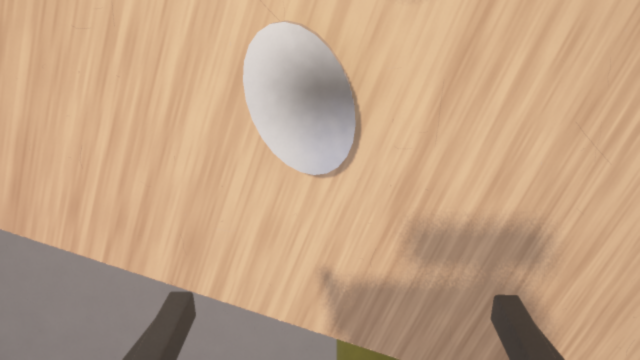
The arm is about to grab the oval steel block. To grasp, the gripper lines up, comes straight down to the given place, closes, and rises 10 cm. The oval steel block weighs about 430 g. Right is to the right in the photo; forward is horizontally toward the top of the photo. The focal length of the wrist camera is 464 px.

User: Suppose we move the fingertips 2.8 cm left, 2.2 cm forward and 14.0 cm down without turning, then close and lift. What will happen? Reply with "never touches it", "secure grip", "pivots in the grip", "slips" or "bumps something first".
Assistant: secure grip
